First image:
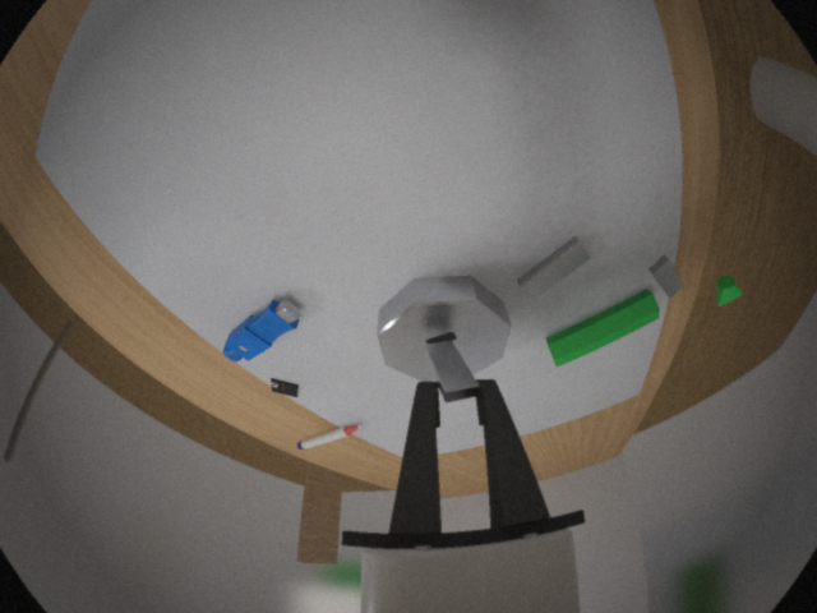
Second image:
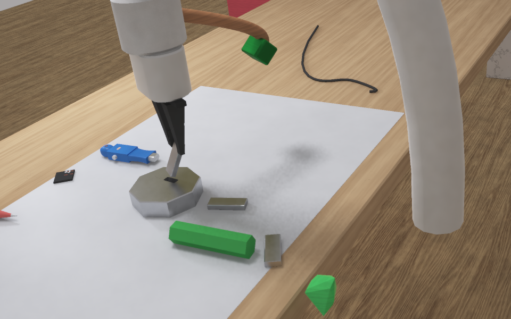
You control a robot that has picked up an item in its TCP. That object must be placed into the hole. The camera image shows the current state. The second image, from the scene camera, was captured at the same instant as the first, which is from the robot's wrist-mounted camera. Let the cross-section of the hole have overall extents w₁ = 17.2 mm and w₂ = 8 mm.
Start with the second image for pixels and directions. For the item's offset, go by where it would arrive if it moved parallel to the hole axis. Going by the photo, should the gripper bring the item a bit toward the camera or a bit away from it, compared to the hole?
A bit toward the camera, 3 mm.
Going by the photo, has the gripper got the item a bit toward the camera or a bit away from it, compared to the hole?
A bit away from the camera, 3 mm.
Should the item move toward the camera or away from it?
toward
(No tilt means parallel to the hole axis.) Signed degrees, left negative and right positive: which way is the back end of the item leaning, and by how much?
+25°
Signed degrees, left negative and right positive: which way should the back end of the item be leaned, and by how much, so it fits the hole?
-25°
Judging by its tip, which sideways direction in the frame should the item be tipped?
Right
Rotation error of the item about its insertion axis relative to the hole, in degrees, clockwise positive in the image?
+25
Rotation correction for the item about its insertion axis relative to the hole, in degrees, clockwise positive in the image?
-25
